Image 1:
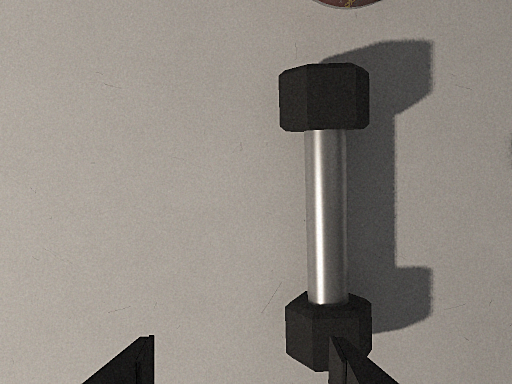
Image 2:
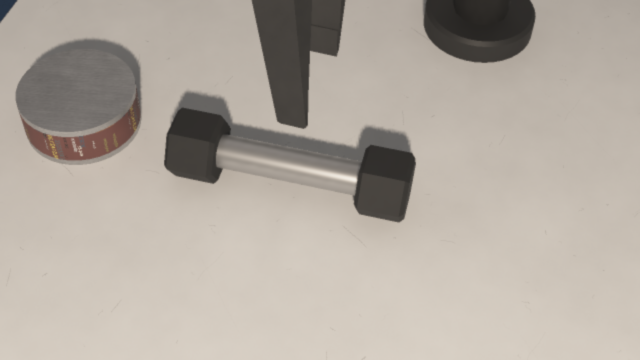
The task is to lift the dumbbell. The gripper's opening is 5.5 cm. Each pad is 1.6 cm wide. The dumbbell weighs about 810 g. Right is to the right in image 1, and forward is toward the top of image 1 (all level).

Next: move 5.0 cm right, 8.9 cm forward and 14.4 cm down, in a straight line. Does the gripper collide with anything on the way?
Yes
